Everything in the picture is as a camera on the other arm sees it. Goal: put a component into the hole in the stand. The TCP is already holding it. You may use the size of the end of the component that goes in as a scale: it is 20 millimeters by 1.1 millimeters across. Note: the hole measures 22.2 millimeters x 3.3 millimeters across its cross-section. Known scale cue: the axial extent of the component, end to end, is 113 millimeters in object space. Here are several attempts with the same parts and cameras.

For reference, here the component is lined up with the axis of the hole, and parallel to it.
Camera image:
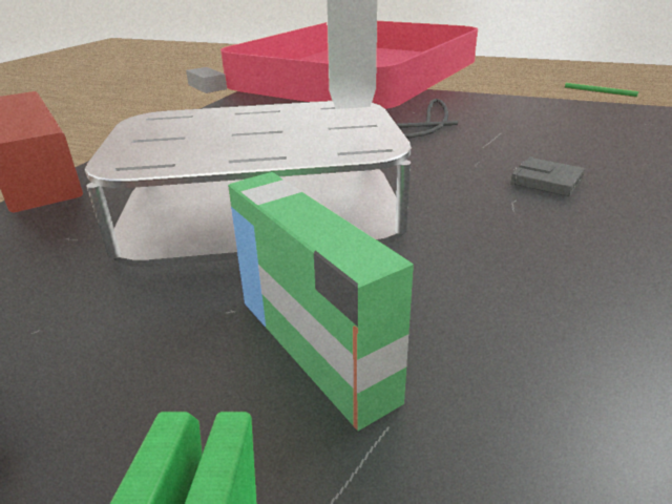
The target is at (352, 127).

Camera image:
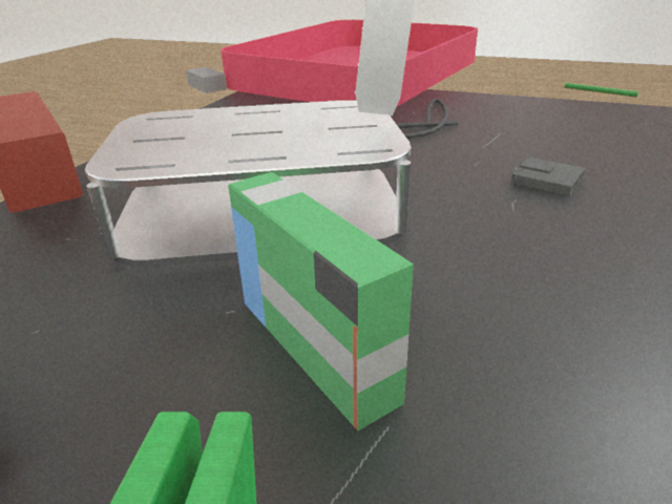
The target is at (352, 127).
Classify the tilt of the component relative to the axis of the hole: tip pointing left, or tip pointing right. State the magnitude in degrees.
left, 7°
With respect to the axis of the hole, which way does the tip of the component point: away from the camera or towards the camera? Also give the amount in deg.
towards, 12°
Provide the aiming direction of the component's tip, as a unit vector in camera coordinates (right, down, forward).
[-0.11, 0.93, 0.34]

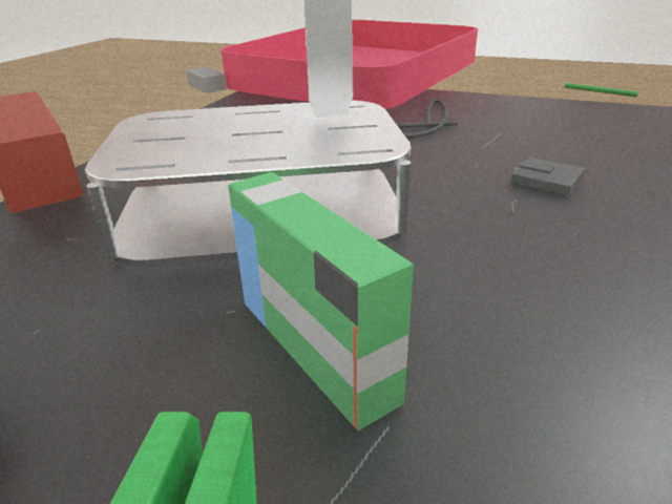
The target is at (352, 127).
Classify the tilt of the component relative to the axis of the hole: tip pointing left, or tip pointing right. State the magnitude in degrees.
0°
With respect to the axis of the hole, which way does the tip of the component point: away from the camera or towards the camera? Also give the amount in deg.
away, 2°
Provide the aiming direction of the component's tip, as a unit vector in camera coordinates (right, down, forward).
[0.03, 0.84, 0.54]

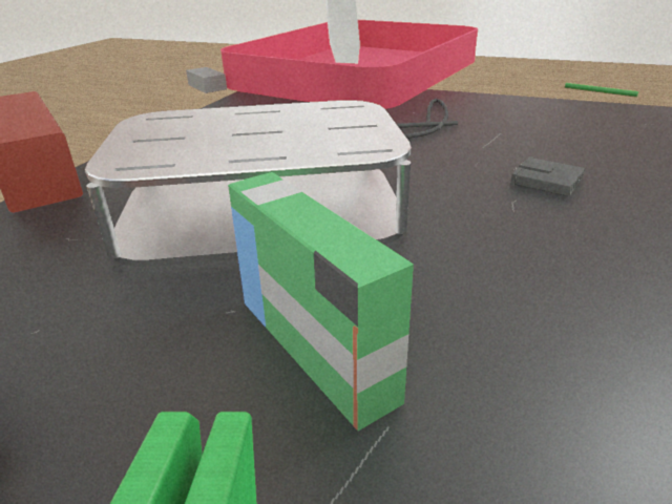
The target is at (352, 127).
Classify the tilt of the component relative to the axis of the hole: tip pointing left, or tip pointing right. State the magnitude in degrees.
right, 5°
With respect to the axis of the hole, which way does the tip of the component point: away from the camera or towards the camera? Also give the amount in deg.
towards, 19°
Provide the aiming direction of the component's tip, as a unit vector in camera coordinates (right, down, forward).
[0.11, 0.97, 0.22]

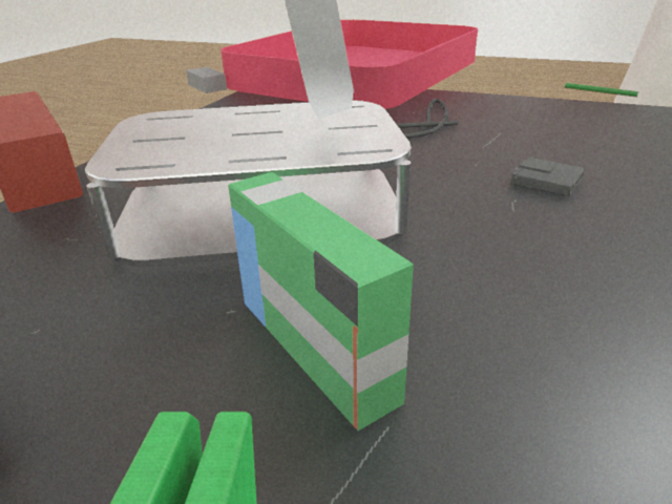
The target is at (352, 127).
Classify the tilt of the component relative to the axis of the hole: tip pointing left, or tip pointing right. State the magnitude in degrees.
right, 10°
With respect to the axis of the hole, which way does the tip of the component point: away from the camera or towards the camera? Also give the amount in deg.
away, 6°
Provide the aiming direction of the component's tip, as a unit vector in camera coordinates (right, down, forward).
[0.20, 0.78, 0.59]

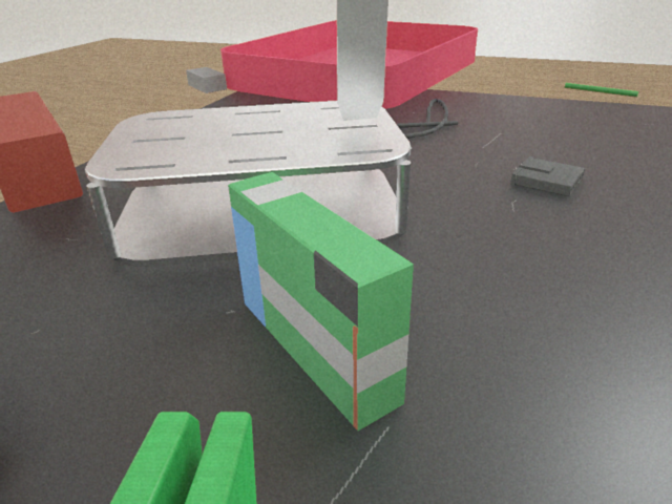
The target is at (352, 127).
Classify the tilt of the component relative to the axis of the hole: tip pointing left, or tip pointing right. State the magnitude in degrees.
left, 1°
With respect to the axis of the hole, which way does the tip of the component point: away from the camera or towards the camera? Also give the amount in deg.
away, 10°
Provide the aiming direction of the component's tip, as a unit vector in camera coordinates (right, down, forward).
[0.01, 0.75, 0.66]

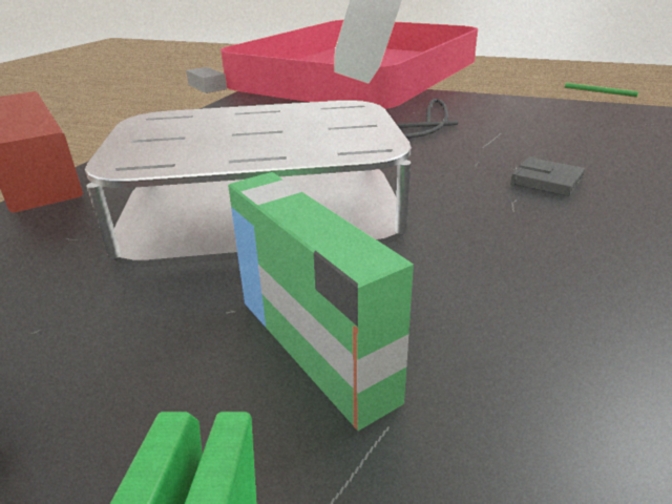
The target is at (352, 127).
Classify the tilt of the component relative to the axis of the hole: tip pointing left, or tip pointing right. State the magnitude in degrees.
left, 19°
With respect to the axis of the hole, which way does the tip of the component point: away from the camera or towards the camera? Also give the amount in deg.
towards, 9°
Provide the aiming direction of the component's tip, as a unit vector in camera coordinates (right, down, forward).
[-0.30, 0.87, 0.38]
